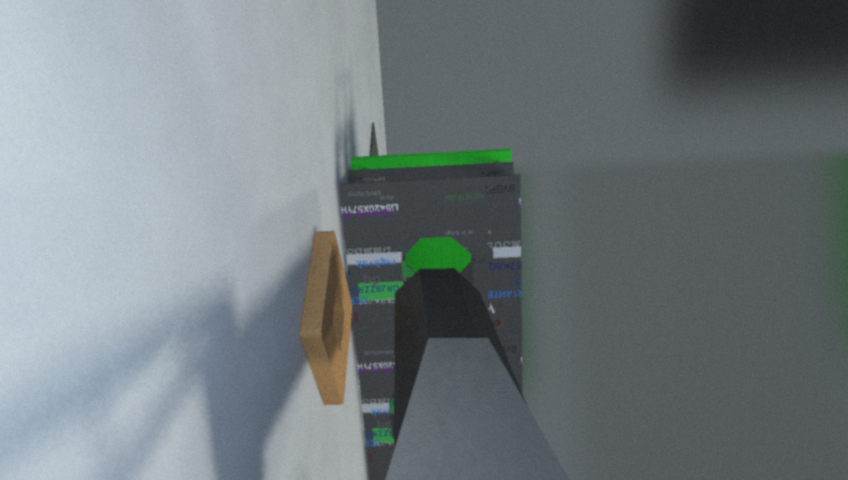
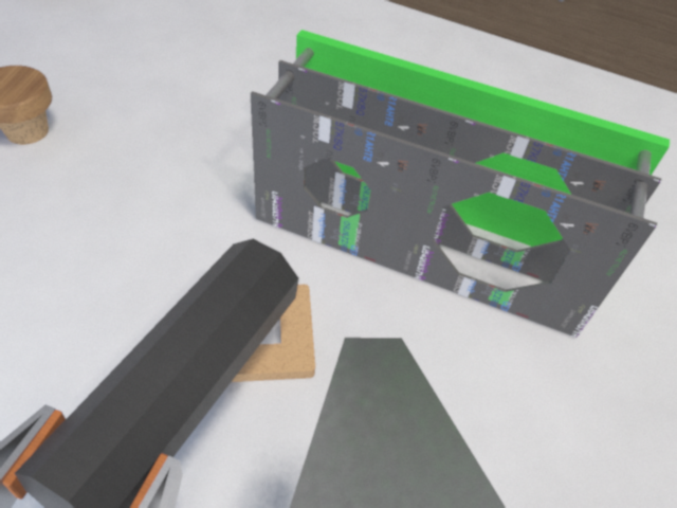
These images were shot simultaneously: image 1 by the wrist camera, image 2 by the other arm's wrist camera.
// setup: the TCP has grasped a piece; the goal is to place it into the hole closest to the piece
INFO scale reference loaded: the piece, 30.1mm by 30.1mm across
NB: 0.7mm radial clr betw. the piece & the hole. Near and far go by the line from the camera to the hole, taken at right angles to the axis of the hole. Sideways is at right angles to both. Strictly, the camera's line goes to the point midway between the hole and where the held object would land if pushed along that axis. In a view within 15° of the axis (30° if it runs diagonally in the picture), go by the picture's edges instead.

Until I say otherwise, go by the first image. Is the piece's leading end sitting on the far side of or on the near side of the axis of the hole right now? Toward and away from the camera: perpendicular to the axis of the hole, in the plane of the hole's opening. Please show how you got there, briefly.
The first image: tip at (437, 309), hole at (437, 271)
The second image: tip at (264, 270), hole at (336, 189)
Let g be the gap along the axis, d the offset away from the first image's camera, and s the offset to the right in the first image
s ≈ -0.2 mm
In the first image it looks 13.4 mm out along the axis: 0.37 g + 0.93 d = 13.4
In the second image it looks 41.9 mm out along the axis: 0.74 g - 0.18 d - 0.65 s = 41.9
Solving: g = 54.7 mm, d = -7.3 mm
=> Near side
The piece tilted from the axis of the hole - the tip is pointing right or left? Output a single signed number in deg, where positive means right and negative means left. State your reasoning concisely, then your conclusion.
Tip at (437, 309)
20 mm back along its center line: (441, 329)
If it were straight, that would be at (437, 335)
The difference has a component of 4.1 px right
At about 3.07 px/mm, that's 4.1 / 3.07 = 1.3 mm
Its rear end leans asin(1.3 / 20) = 4° that way, so its tip points left
=> -4
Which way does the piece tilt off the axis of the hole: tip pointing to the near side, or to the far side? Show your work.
If it were straight, the piece would be seen about 25° from end-on
It's seen about 20° from end-on
Its rear end leans 25 - 20 = 5° to the near side, so its tip points to the far side
=> Far side
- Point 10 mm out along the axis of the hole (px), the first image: (437, 280)
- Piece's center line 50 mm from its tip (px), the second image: (185, 363)
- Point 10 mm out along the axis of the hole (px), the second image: (327, 203)
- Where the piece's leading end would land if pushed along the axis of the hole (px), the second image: (321, 183)
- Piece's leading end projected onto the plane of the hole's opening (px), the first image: (437, 255)
